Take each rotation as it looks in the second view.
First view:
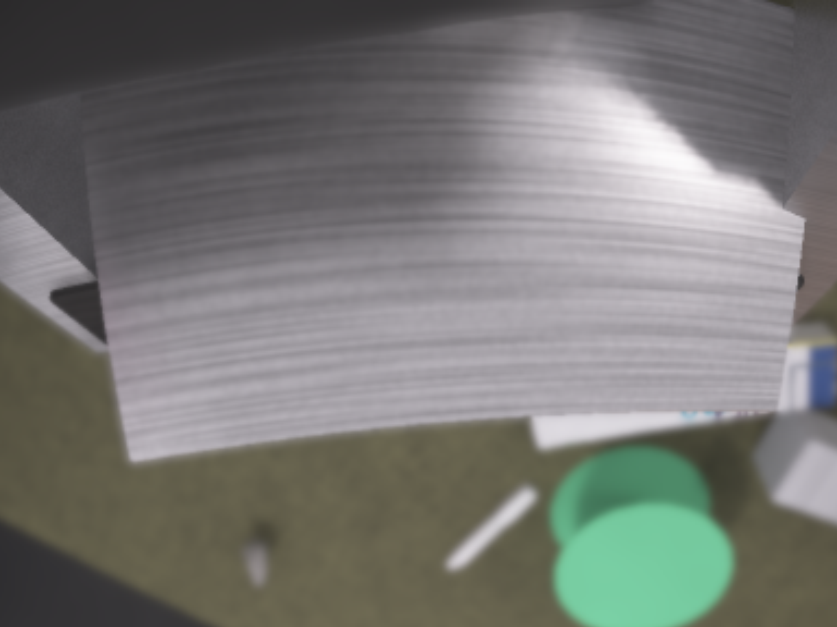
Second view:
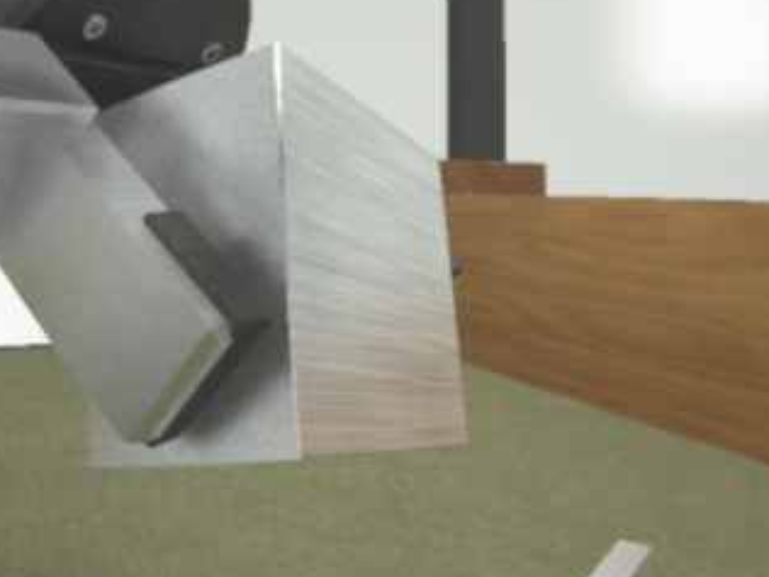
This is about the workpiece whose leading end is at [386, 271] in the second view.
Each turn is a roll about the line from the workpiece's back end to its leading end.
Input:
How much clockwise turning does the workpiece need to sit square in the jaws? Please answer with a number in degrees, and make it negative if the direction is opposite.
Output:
-15
